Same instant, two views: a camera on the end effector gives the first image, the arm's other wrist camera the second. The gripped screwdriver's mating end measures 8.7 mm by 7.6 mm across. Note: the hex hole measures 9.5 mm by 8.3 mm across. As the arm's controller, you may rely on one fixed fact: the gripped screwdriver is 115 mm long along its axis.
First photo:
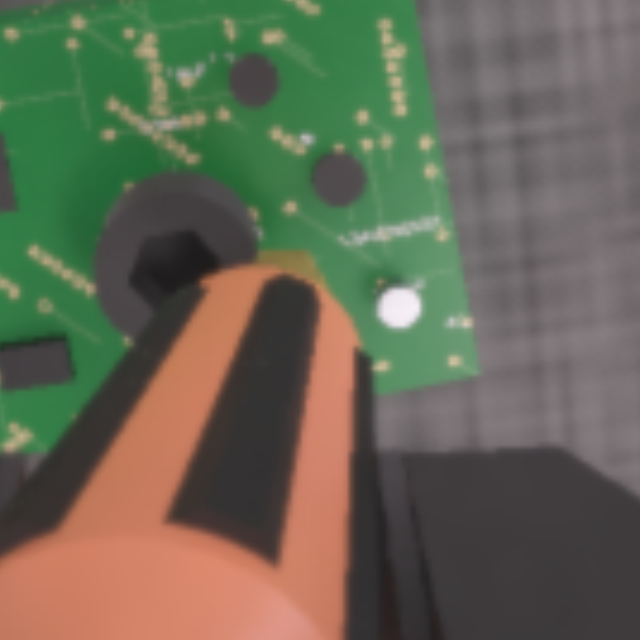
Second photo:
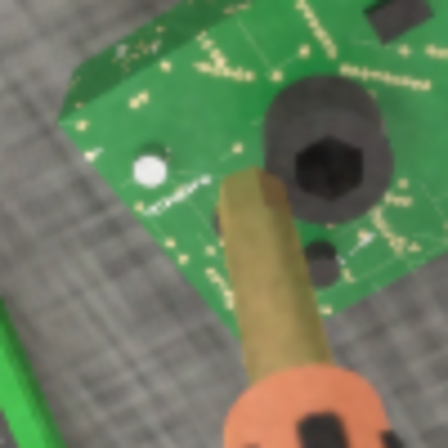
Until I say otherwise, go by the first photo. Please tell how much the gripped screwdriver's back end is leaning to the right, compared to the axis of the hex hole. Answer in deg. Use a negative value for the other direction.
-4

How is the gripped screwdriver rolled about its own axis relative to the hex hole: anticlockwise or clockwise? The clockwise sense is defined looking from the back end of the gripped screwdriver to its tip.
Clockwise

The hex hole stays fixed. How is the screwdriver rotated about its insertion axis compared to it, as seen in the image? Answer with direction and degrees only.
clockwise 10 degrees

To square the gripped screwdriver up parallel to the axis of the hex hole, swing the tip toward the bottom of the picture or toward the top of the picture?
Up

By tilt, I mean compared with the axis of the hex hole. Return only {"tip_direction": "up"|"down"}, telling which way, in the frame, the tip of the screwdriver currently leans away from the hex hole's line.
{"tip_direction": "down"}

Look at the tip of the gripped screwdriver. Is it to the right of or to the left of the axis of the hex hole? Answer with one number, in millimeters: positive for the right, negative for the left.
10

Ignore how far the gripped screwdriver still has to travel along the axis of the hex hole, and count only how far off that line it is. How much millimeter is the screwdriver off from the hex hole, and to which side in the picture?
10 mm to the right

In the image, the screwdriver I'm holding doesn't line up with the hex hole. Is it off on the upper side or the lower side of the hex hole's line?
lower

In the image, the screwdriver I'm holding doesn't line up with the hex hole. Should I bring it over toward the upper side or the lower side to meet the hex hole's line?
upper
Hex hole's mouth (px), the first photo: (176, 274)
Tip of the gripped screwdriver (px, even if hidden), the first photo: (283, 287)
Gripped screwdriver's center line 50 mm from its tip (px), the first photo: (250, 390)
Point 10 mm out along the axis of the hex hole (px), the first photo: (172, 300)
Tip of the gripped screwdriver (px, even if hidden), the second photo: (249, 193)
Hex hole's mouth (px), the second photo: (329, 169)
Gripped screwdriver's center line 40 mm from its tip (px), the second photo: (300, 412)
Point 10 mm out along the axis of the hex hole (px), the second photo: (335, 208)
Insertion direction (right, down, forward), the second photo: [-0.12, -0.46, 0.88]
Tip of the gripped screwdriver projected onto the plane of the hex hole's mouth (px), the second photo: (249, 190)
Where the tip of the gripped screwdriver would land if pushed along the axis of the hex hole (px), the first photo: (283, 285)
